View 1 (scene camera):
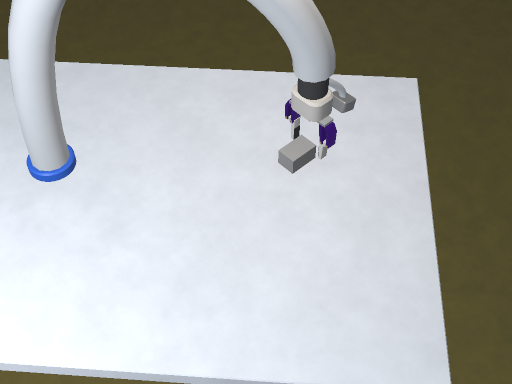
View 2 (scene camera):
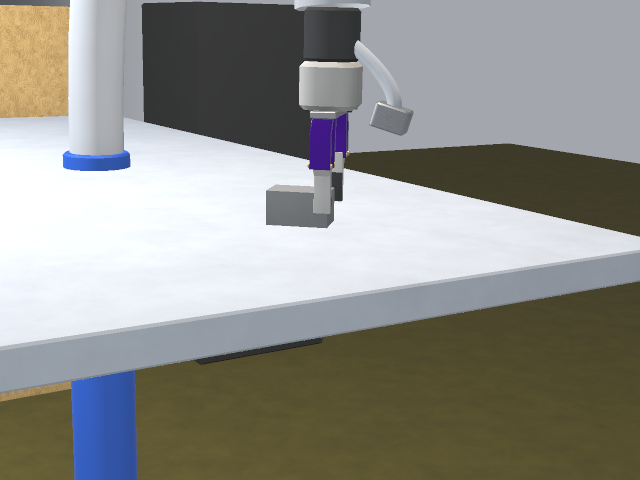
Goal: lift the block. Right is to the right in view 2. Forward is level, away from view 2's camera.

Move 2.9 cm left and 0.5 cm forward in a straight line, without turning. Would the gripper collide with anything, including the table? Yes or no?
No
